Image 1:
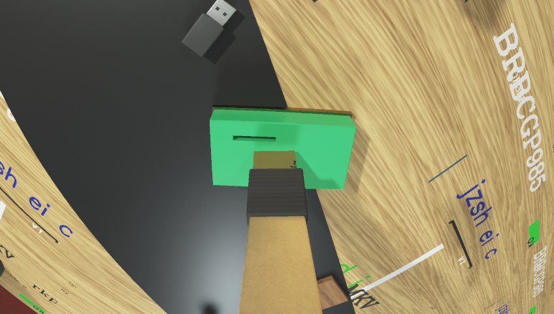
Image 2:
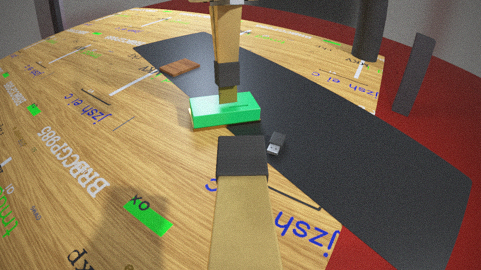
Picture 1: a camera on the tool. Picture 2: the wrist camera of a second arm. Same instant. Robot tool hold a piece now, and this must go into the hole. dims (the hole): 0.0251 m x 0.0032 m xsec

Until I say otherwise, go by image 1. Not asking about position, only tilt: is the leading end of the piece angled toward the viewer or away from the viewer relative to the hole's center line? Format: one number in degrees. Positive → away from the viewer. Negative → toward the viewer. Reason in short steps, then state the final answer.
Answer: If it were straight, the piece would be seen about 29° from end-on
It's seen about 39° from end-on
Its tail end leans 39 - 29 = 10° away from the viewer, so its leading end points toward the viewer
So: -10

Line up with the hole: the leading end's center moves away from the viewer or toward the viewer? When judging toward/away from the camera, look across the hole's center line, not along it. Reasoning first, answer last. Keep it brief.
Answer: Image 1: leading end at [274, 151], hole at [254, 138]
Image 2: leading end at [228, 102], hole at [238, 106]
Let g be the gap along the axis, d the offset away from image 1's camera, and s the offset to the right in image 1
s ≈ 11.9 mm
In image 1 it looks 6.5 mm out along the axis: 0.45 g + 0.89 d - 0.07 s = 6.5
In image 2 it looks 3.6 mm out along the axis: 0.85 g + 0.51 d - 0.16 s = 3.6
Solving: g = 2.2 mm, d = 7.1 mm
So: toward

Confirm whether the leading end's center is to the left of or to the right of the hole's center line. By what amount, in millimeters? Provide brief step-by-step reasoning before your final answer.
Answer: Leading end at [274, 151], hole at [254, 138]
Gap along the axis ≈ 2.4 mm
Pushed straight in, it lands at [274, 150]
Its miss has a component of 20.3 px to the right
Scale that way ≈ 1.71 px/mm
Offset = 20.3 / 1.71 = 11.9 mm
So: right, 11.9 mm

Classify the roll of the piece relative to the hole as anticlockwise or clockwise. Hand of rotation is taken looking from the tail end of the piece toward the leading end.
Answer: anticlockwise
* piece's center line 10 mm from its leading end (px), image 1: [274, 163]
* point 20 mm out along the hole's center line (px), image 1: [252, 155]
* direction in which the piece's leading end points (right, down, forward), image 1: [-0.02, -0.65, 0.76]
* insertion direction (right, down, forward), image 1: [-0.02, -0.50, 0.87]
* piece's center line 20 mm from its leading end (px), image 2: [227, 88]
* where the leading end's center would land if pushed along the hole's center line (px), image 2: [228, 104]
